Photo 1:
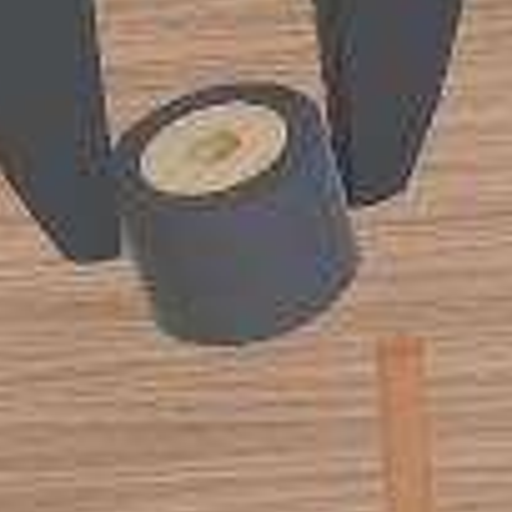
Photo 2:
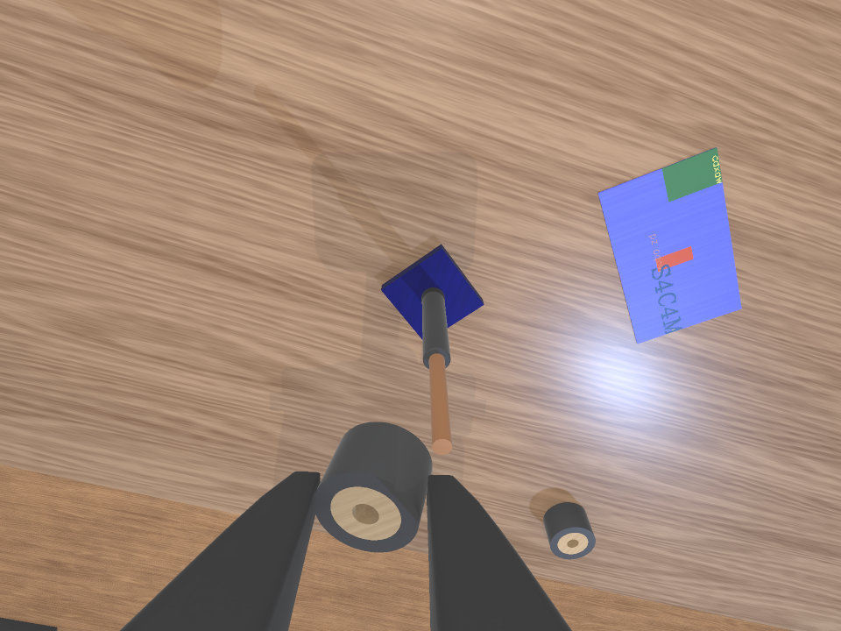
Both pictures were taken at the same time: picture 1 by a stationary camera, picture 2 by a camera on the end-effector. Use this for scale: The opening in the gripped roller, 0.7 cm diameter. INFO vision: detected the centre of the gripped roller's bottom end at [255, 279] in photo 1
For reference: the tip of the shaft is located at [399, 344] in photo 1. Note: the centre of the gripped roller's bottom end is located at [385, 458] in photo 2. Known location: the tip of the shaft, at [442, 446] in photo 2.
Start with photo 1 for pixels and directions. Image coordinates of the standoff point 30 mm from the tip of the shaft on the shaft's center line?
[386, 134]

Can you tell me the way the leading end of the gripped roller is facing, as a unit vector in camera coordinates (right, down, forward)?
[0.23, 0.85, 0.47]

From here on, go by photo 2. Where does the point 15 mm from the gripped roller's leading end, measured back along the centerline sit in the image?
[371, 498]

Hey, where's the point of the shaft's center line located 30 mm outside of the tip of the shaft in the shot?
[446, 525]

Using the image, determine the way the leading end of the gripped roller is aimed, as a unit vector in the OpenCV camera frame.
[0.18, -0.45, 0.87]

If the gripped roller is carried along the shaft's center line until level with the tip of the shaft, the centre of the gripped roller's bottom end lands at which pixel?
[387, 433]

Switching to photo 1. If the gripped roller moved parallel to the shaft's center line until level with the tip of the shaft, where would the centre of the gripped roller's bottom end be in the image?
[261, 354]

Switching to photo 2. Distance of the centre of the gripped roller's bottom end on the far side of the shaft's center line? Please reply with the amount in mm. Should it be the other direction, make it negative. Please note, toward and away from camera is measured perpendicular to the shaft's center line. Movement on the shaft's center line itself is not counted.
-4.9

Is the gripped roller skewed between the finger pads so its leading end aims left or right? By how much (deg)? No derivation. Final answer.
11° right

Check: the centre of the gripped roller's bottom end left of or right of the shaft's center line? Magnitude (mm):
16.5 mm left

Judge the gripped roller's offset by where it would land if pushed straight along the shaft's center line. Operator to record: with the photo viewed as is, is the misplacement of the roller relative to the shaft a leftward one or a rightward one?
Leftward
